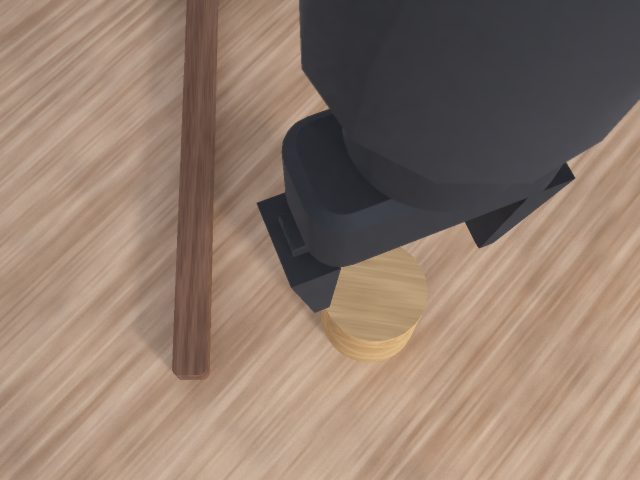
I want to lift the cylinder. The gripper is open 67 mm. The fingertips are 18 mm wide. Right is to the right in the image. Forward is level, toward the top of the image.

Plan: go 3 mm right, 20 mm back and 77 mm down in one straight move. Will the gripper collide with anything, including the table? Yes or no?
No
